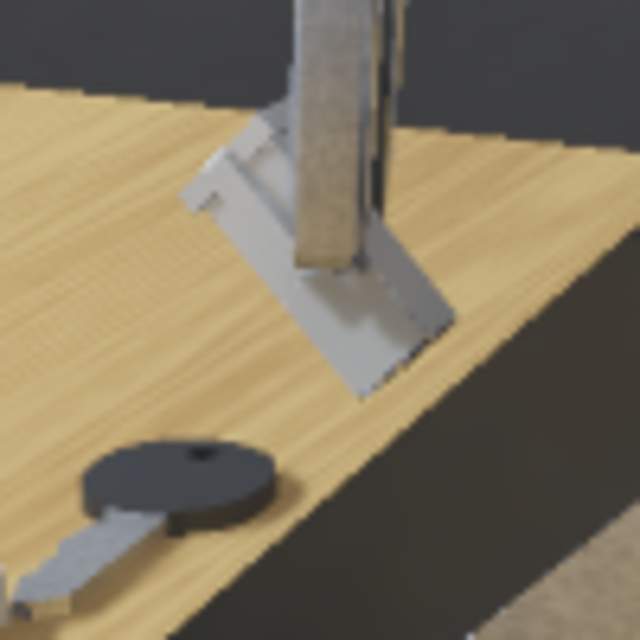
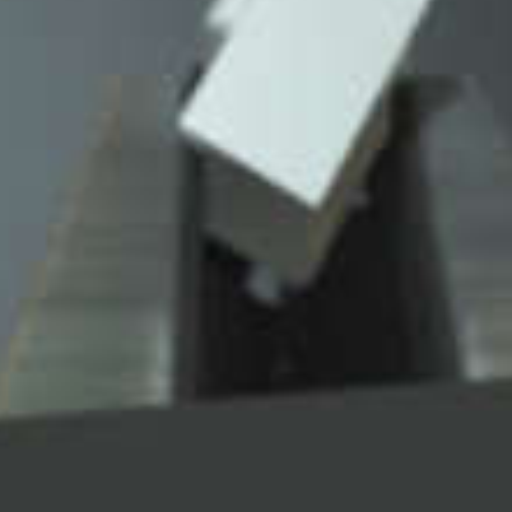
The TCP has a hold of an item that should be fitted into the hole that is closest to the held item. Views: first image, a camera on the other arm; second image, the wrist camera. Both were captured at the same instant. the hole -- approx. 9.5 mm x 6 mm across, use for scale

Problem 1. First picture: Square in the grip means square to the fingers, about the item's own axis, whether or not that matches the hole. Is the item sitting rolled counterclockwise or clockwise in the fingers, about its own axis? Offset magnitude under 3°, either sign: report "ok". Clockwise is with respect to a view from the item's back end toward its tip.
clockwise
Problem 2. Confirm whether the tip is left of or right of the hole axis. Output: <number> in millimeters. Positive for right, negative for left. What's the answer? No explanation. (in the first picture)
-0.1
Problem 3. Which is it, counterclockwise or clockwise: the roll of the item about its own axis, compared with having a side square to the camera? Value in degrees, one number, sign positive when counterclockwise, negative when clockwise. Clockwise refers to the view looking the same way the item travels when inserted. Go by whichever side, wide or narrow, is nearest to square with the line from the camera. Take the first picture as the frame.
-35
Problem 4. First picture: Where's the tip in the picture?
(410, 360)
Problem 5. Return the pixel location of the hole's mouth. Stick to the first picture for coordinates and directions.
(451, 408)
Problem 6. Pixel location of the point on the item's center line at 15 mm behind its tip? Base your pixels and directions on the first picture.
(288, 207)
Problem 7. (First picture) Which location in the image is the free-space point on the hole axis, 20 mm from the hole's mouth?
(287, 203)
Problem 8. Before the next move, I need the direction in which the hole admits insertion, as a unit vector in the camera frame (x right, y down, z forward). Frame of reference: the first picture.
[0.63, 0.78, 0.07]
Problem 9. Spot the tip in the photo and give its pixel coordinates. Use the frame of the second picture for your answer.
(299, 174)
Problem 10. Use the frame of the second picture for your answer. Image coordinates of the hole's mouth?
(295, 200)
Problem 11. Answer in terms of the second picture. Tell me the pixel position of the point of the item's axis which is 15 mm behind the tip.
(309, 87)
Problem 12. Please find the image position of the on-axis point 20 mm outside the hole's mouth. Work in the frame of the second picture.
(308, 88)
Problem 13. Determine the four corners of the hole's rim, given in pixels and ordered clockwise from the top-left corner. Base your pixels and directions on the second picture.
(289, 85), (392, 146), (300, 322), (194, 255)
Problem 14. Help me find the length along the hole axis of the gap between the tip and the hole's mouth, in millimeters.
4.8
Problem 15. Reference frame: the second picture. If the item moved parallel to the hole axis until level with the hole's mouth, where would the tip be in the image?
(296, 197)
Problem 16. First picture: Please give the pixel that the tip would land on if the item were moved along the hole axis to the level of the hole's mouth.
(449, 409)
